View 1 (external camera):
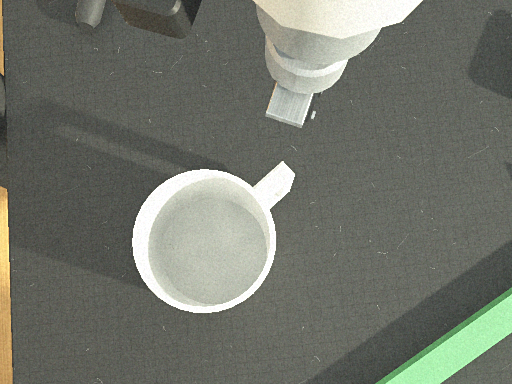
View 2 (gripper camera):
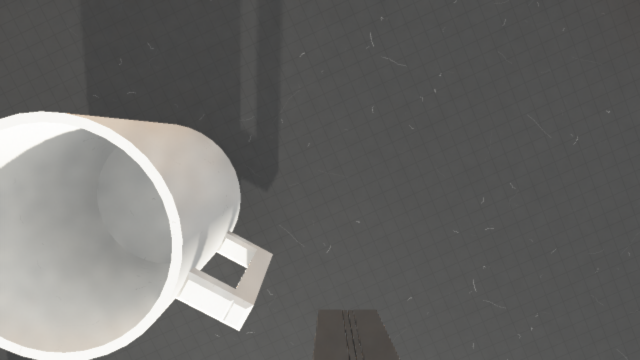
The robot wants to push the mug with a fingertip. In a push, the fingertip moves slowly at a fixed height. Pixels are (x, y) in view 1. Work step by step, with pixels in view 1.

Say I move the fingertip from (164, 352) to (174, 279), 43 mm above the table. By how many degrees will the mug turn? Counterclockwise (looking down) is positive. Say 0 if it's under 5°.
Center of mass: (217, 241)
Looking along the push, its line passes 26 mm left of the center of mass.
Pushing on the left turns it clockwise.
Answer: -14
